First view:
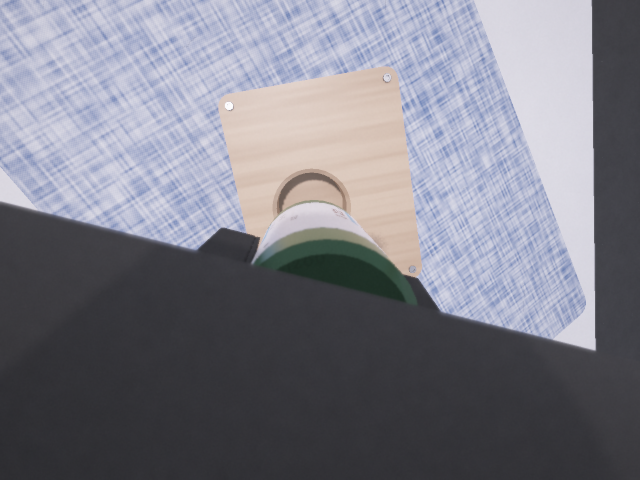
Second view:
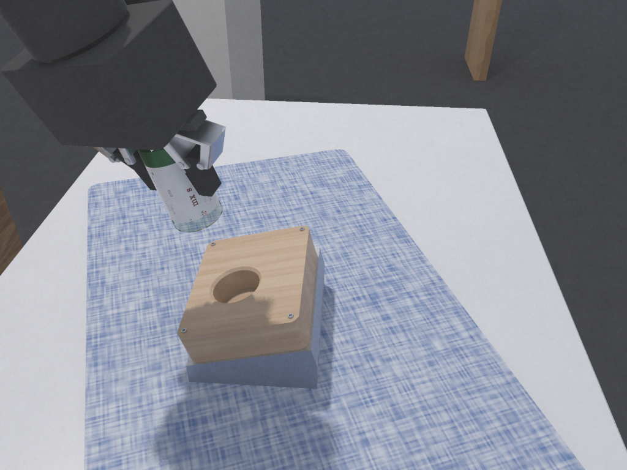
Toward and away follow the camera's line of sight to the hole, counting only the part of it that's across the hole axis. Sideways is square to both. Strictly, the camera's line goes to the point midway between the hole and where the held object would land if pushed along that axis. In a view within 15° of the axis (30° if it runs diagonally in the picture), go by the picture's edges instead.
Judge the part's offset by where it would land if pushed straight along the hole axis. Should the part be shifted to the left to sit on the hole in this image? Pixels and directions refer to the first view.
No
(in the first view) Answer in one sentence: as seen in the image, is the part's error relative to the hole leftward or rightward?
Its error is leftward.
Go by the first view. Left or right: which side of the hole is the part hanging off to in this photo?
left
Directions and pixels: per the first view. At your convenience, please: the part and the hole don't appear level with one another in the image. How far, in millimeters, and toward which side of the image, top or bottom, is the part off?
Toward the bottom, 5.1 mm
